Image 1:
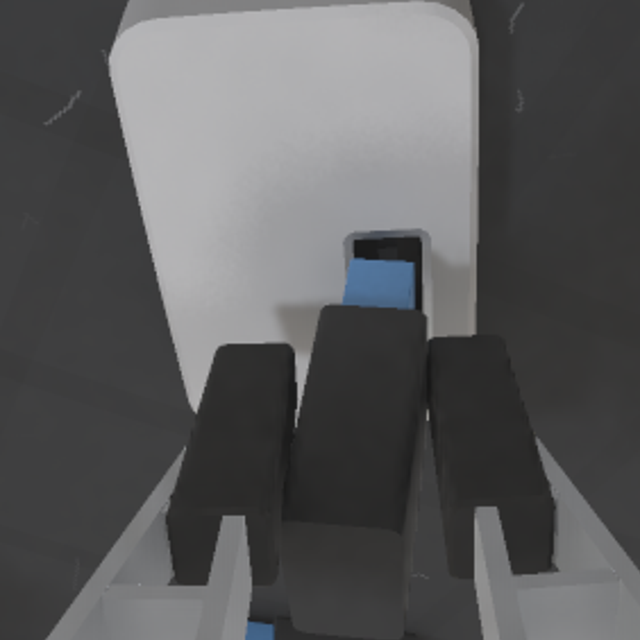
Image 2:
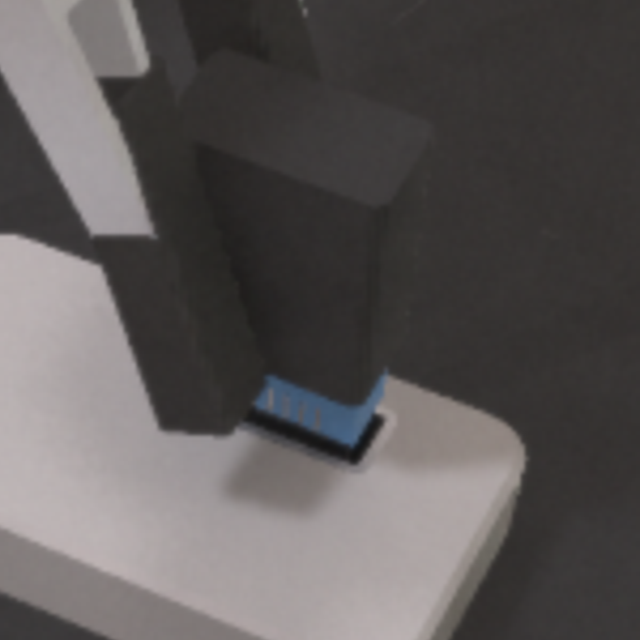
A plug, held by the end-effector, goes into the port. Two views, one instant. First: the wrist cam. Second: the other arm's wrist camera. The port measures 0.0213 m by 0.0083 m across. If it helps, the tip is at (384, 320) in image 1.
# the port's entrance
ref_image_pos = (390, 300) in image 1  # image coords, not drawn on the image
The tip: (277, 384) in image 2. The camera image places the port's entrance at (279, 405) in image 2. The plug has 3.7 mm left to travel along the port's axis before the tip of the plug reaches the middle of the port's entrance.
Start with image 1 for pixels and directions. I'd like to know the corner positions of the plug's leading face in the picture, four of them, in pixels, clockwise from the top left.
(350, 257), (414, 260), (415, 377), (357, 373)

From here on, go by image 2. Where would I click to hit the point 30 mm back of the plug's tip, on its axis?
(293, 186)

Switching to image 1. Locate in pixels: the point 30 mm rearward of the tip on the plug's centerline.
(353, 520)

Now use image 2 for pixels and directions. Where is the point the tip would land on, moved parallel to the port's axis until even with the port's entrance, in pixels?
(274, 409)

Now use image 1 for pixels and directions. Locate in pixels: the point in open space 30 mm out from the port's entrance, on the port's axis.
(400, 493)

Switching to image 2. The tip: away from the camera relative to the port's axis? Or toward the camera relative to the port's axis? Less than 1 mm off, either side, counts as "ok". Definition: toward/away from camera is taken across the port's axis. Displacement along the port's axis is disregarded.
ok

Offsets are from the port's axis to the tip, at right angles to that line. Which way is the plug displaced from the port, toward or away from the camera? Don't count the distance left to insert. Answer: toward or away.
toward

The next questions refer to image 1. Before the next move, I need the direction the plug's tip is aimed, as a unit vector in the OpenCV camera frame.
[0.12, -0.64, 0.76]

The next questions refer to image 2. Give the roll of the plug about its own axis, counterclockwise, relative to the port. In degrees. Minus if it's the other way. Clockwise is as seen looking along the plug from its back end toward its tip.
-1

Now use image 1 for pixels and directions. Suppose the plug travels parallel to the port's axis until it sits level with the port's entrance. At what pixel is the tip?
(383, 299)

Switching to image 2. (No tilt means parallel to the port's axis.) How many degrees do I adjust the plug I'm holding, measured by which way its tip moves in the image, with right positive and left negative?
-3°

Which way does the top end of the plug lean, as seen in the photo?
Left

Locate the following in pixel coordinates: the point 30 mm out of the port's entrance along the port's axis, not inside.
(313, 185)

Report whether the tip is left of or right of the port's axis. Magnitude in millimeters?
0 mm

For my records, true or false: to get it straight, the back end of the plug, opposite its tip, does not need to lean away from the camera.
False

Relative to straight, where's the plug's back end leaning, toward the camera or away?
It's leaning toward the camera.
